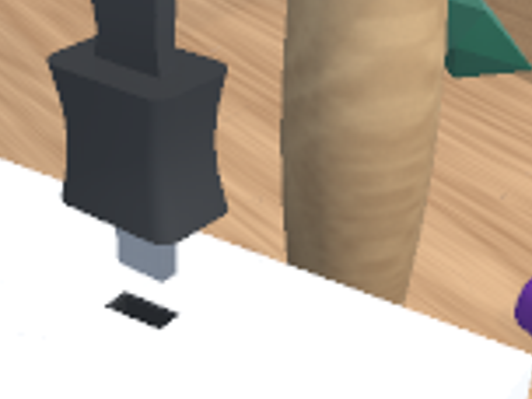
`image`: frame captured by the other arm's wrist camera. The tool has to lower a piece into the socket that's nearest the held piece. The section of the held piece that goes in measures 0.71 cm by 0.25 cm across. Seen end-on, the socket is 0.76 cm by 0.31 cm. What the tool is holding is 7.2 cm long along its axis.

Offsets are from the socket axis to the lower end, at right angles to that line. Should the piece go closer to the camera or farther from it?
Closer
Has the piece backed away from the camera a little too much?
Yes
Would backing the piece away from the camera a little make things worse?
Yes
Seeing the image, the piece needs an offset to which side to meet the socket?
The left
